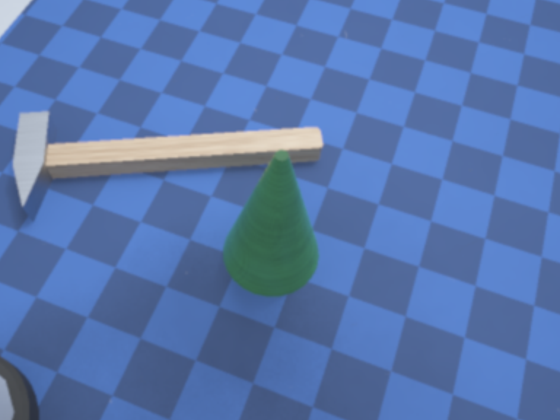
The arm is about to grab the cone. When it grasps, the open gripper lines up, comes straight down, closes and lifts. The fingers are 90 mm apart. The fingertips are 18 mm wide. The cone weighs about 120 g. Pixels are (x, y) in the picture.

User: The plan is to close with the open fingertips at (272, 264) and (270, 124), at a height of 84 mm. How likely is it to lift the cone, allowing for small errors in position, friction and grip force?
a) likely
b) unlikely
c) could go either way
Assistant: a
